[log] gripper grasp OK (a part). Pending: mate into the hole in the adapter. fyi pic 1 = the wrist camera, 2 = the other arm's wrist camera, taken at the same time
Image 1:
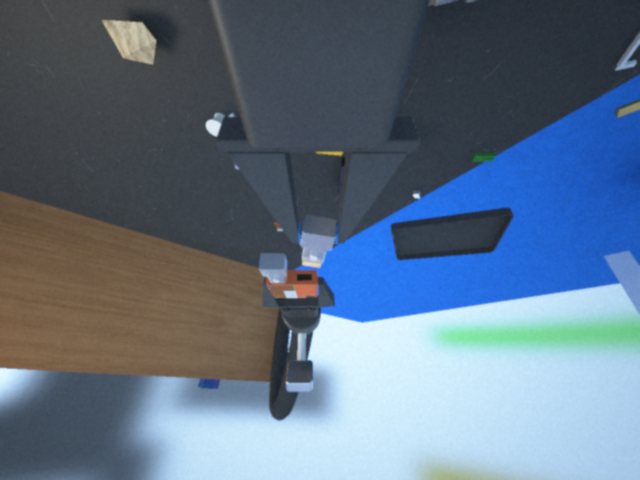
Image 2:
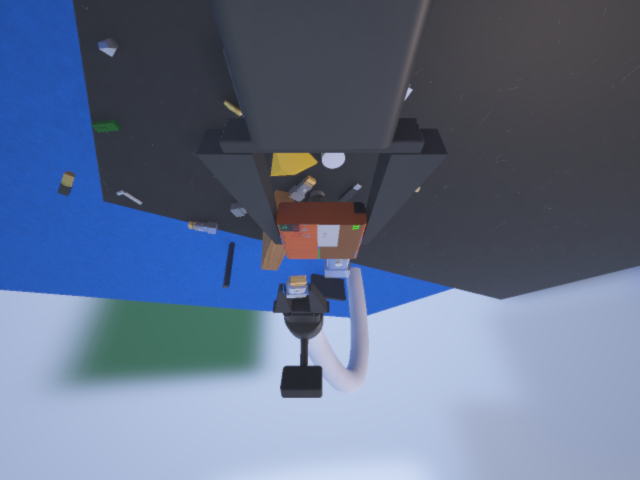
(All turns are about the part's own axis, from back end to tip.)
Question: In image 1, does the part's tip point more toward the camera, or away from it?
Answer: Away
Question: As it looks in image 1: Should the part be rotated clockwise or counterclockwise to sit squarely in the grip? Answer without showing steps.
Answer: Counterclockwise
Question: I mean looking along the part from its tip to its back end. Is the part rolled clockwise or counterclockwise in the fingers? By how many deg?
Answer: 6 degrees counterclockwise
